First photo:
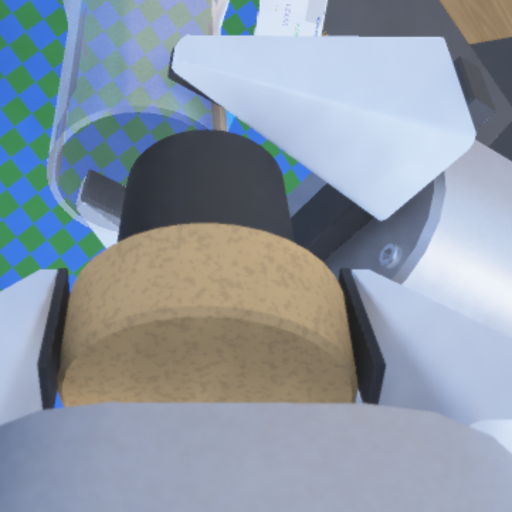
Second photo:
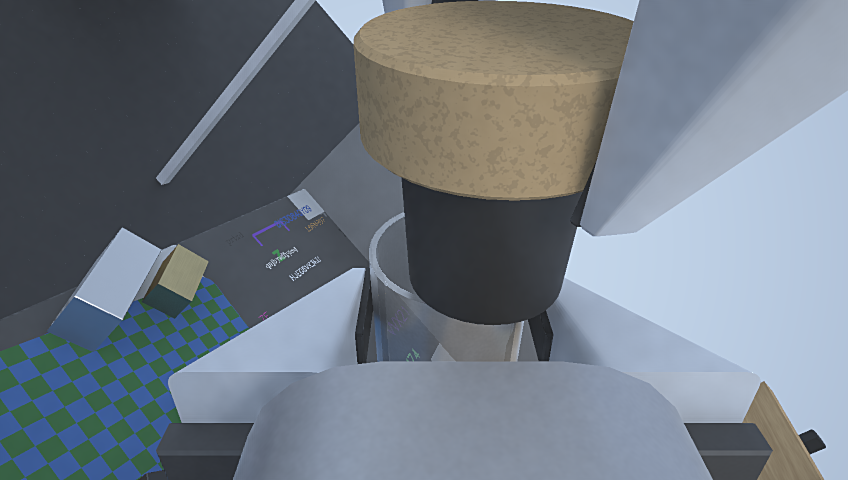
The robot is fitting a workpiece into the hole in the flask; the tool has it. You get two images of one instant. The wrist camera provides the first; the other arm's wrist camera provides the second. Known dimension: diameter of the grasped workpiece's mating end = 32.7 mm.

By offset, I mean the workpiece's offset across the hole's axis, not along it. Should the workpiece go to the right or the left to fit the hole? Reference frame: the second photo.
It should go to the left.
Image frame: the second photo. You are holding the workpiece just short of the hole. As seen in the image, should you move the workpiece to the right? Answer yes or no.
No
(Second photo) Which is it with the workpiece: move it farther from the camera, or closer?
Move it farther from the camera, 10.6 mm.
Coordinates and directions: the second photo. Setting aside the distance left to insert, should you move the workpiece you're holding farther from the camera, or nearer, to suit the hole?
Farther
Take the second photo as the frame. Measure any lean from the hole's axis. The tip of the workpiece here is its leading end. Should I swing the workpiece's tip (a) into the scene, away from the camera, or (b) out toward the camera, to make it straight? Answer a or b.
a
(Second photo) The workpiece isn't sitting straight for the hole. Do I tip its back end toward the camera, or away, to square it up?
Toward
